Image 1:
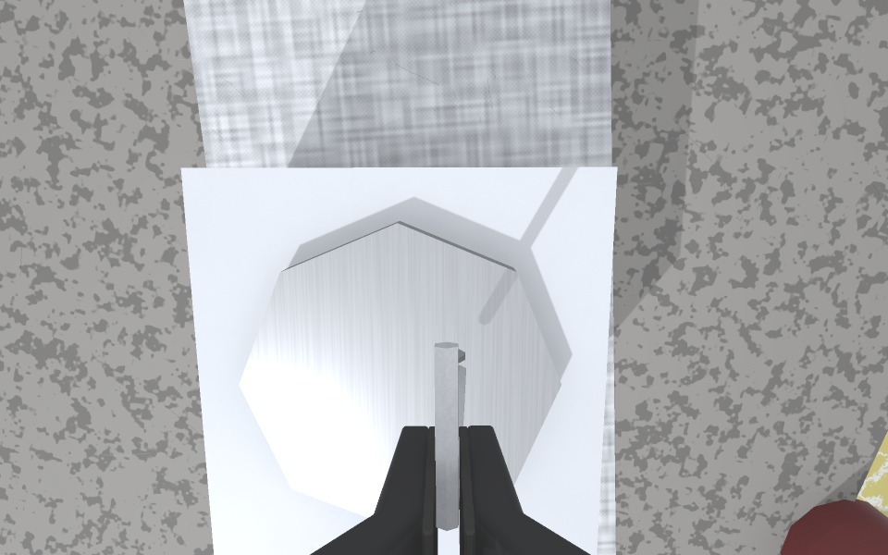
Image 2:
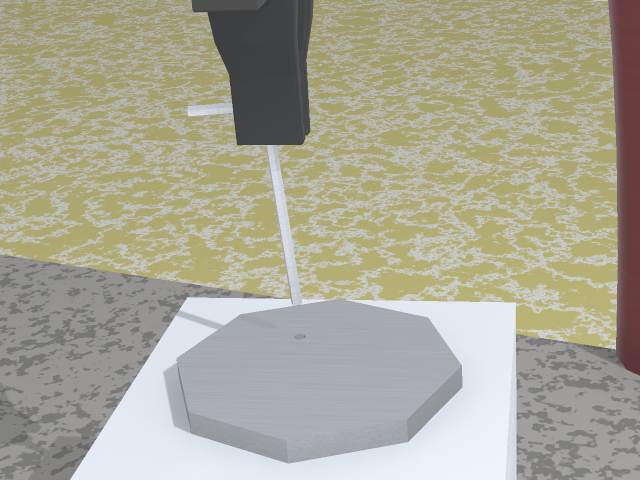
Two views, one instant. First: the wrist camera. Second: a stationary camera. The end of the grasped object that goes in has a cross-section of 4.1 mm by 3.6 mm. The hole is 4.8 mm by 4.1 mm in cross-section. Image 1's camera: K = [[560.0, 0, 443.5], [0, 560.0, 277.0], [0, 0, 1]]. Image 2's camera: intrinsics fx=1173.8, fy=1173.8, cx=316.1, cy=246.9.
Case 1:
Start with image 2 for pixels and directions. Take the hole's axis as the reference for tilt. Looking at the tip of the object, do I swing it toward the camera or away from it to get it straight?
Toward

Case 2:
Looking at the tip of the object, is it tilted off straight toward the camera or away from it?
Away

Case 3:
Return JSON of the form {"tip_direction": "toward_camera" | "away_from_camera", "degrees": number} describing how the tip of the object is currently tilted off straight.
{"tip_direction": "away_from_camera", "degrees": 2}

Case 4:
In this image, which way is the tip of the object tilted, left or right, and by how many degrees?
Right, 4 degrees

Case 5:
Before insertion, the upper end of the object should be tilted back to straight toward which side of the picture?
Right

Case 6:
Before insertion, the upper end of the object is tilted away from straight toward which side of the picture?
Left
